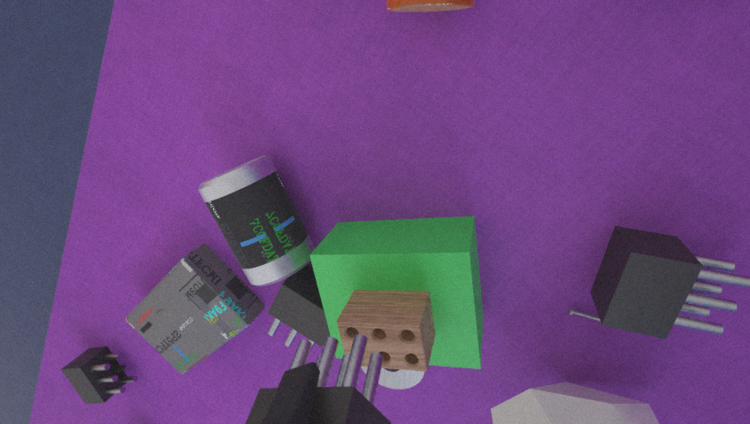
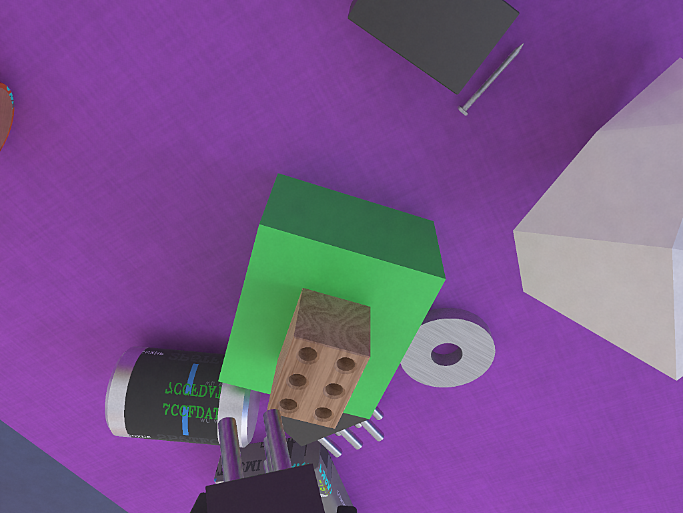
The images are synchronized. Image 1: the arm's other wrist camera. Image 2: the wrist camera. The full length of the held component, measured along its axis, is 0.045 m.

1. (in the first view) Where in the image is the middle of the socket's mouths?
(381, 346)

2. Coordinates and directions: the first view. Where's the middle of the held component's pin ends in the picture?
(340, 349)

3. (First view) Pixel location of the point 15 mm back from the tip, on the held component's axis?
(329, 390)

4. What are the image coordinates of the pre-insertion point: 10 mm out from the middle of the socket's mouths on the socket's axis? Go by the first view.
(374, 364)

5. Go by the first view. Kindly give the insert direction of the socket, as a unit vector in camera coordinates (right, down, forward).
[0.28, -0.39, 0.88]

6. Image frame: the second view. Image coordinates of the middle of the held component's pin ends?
(250, 443)

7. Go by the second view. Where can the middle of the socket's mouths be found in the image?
(315, 386)

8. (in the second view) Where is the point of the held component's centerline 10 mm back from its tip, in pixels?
(255, 475)

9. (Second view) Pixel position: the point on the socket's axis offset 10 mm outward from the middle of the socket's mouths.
(312, 412)

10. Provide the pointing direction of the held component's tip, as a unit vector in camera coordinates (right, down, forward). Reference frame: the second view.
[-0.27, -0.61, 0.75]

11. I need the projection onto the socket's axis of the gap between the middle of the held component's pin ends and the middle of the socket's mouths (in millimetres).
20

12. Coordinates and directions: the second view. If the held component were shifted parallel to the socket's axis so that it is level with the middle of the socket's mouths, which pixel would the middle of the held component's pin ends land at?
(262, 389)

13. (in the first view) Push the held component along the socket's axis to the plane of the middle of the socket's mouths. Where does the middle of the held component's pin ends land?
(358, 315)

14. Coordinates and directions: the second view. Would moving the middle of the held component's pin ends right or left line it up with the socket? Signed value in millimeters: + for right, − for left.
16

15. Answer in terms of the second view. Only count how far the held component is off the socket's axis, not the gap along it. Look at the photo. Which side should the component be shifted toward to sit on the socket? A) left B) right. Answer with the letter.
B

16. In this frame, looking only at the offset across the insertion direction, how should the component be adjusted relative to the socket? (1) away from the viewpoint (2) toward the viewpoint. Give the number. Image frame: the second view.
2

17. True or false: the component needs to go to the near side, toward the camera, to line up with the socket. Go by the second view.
True

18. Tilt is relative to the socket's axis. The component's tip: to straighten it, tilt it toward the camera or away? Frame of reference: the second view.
Away, by 2.2°.

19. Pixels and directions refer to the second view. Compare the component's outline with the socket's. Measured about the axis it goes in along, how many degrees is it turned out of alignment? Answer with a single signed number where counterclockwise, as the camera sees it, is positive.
+12.9 degrees

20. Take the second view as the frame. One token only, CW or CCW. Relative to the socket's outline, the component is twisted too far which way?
CCW

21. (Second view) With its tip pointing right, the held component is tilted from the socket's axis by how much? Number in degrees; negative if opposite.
-19.2

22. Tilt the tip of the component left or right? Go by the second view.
Right
